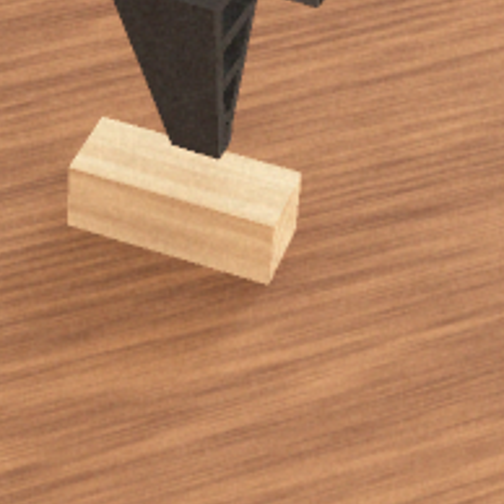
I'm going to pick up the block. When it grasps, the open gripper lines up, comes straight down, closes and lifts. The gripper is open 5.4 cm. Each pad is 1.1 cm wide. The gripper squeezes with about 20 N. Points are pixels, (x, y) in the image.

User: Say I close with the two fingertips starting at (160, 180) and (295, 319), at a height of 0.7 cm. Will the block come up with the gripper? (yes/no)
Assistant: no
